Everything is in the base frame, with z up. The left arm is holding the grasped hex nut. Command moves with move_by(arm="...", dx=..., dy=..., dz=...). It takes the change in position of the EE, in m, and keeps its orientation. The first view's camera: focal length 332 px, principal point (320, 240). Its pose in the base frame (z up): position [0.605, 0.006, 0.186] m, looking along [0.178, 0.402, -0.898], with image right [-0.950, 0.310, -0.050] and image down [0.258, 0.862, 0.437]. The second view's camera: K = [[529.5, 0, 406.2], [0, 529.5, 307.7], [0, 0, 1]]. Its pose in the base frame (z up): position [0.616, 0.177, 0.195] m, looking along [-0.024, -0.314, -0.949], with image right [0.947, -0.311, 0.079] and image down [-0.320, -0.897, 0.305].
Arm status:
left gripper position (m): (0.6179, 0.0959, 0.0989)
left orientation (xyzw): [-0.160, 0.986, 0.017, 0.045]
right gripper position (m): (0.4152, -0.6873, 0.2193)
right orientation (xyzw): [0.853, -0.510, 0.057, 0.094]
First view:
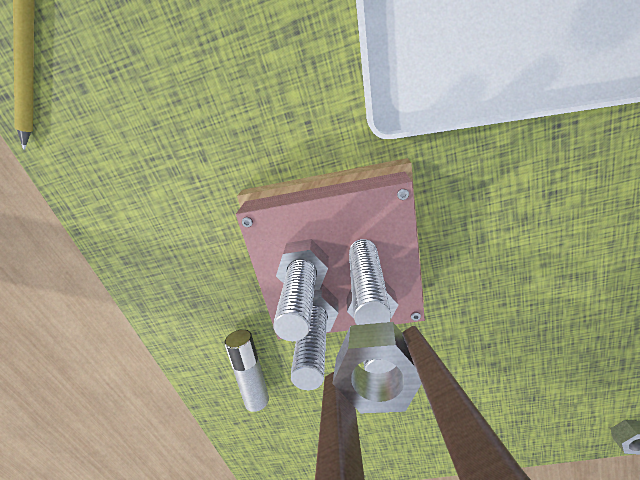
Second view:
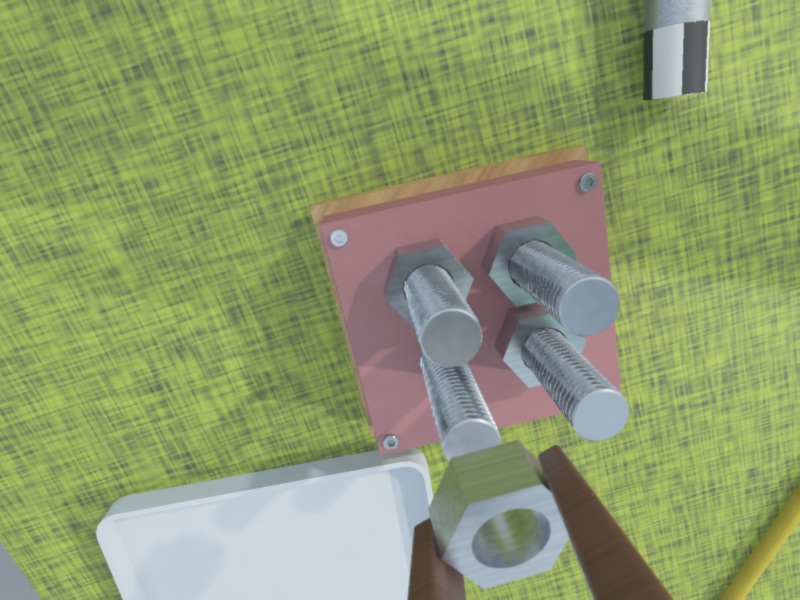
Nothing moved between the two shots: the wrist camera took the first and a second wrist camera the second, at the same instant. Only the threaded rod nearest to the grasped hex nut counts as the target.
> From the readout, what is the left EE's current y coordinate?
0.0959
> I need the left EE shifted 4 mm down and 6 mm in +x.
move_by(arm="left", dx=0.0060, dy=0.0000, dz=-0.0040)
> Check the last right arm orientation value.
[0.853, -0.510, 0.057, 0.094]
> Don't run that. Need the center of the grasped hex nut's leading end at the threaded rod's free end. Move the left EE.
move_by(arm="left", dx=-0.0005, dy=-0.0006, dz=-0.0195)
